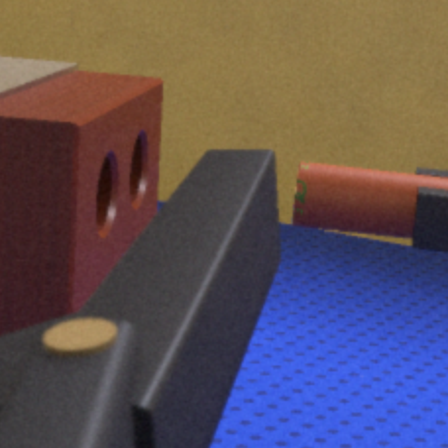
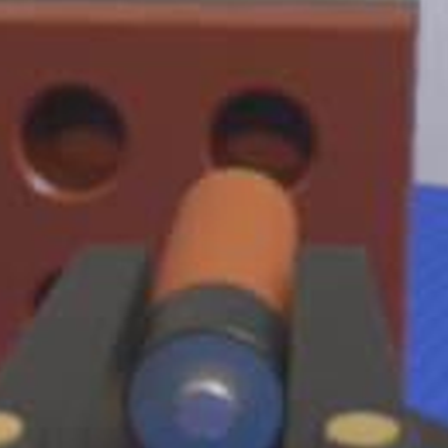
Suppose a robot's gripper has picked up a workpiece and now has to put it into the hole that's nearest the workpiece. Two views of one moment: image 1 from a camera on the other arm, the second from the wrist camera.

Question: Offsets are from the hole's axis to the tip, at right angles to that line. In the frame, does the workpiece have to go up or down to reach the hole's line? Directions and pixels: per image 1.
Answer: It has to go up in the frame.

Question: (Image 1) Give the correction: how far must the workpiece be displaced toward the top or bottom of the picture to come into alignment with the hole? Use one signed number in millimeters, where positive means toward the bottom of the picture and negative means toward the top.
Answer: -2.3 mm

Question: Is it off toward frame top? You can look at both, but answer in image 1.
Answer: No

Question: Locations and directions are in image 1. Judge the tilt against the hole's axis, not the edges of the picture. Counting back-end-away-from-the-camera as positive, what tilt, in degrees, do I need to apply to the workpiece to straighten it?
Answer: -3 degrees

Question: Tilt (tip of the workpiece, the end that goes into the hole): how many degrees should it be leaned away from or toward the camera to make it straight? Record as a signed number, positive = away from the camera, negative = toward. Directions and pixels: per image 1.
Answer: 3°

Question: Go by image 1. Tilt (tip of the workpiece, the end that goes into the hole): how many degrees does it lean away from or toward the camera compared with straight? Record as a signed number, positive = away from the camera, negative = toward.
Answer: -3°
